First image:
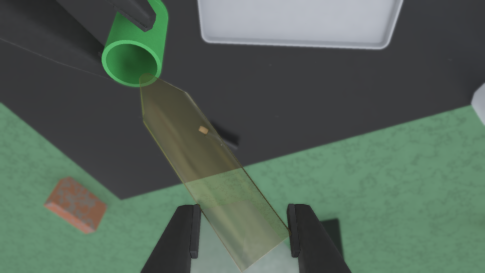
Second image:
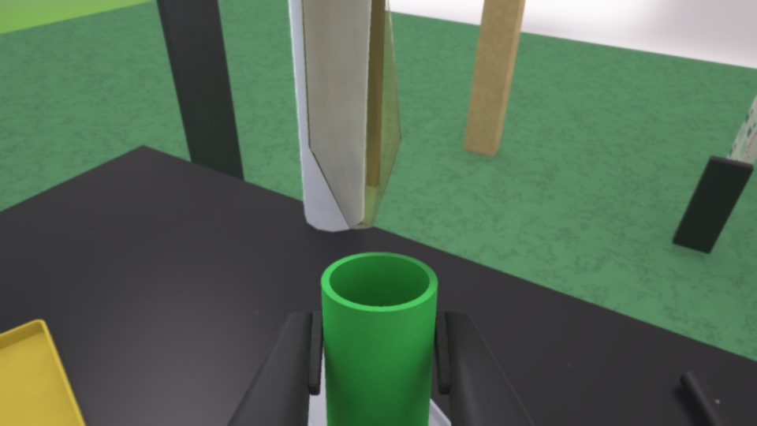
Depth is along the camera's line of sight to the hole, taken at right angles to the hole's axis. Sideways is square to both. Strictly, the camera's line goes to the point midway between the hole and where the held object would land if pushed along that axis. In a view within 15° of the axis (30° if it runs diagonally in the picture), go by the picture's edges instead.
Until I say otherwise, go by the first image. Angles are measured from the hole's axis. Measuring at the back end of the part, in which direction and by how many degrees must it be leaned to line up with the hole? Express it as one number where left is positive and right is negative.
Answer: +34°
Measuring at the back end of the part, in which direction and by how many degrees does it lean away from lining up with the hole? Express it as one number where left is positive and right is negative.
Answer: -34°
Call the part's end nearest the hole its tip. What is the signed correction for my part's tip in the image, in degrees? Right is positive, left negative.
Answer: 34°
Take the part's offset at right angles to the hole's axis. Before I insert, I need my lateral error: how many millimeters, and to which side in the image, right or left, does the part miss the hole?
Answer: 6.4 mm, right
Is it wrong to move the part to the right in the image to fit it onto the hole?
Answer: Yes
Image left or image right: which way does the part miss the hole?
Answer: Image right
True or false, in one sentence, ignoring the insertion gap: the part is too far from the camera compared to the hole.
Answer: False, it is not too far from the camera.
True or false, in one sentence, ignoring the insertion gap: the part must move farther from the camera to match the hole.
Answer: True, it must move farther from the camera.
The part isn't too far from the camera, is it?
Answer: No, it isn't.
